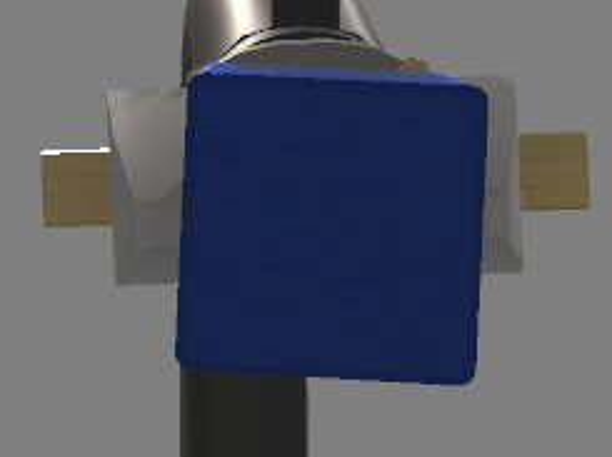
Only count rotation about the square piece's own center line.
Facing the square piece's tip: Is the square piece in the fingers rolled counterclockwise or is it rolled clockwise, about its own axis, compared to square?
clockwise
